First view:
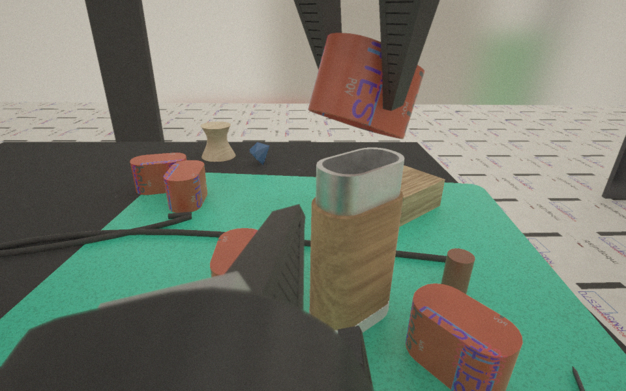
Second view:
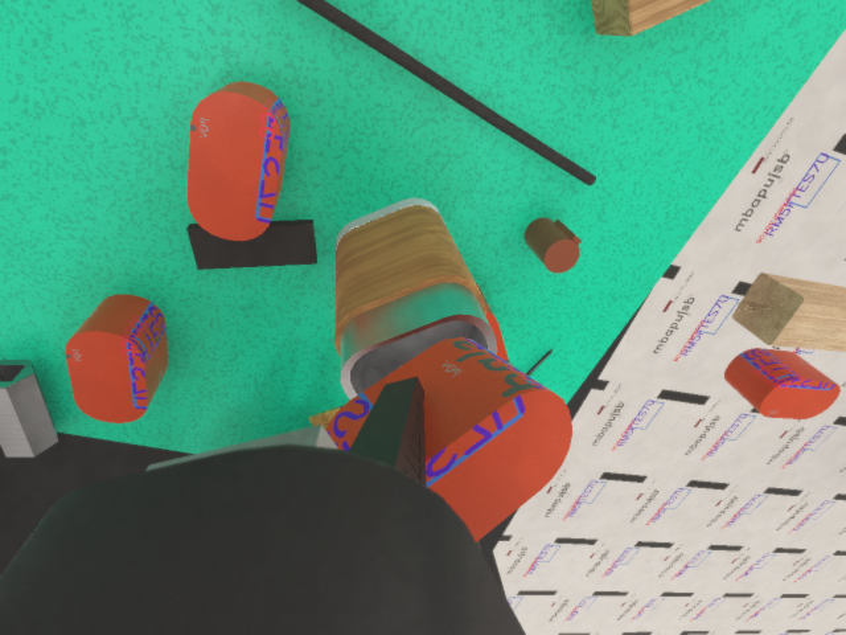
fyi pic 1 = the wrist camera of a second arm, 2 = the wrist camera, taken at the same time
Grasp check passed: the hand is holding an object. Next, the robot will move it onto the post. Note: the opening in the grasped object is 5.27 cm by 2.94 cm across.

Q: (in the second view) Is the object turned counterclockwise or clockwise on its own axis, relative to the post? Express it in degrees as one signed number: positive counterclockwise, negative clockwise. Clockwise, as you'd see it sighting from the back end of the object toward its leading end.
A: 0

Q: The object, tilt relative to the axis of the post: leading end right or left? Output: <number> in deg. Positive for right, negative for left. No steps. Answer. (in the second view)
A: -21

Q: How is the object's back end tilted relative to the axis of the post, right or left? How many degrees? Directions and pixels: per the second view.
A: right, 21 degrees

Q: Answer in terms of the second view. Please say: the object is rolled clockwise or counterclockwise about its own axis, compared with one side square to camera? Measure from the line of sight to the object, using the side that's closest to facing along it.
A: clockwise

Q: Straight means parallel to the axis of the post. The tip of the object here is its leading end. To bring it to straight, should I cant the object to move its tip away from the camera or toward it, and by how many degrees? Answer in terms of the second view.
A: Tip toward the camera, 7°

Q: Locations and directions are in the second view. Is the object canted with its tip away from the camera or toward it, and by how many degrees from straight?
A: Tip away from the camera, 7°
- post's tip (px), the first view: (361, 160)
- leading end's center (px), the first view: (357, 125)
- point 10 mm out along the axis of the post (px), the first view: (363, 141)
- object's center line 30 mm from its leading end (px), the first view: (375, 63)
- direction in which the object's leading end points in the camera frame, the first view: [-0.27, 0.95, 0.15]
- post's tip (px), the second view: (419, 365)
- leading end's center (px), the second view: (413, 412)
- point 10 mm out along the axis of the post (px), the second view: (424, 386)
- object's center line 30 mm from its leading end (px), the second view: (471, 475)
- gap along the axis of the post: 19.0 mm
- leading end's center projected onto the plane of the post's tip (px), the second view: (405, 370)
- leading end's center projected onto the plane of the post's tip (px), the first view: (354, 162)

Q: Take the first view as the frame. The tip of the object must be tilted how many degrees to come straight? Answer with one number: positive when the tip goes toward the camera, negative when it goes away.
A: -18°

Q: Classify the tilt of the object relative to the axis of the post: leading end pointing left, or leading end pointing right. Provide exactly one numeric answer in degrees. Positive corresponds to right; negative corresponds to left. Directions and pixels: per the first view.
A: -12

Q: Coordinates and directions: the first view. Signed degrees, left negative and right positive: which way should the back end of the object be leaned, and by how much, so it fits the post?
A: -12°

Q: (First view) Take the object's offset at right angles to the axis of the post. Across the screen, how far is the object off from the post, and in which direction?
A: 3.4 mm to the left

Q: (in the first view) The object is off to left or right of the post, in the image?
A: Left
